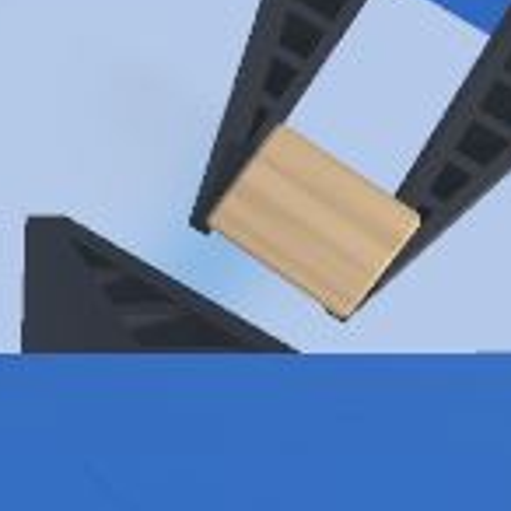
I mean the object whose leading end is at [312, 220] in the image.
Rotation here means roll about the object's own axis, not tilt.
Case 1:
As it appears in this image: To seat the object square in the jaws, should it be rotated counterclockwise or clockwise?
Counterclockwise
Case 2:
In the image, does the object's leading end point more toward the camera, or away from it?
Toward
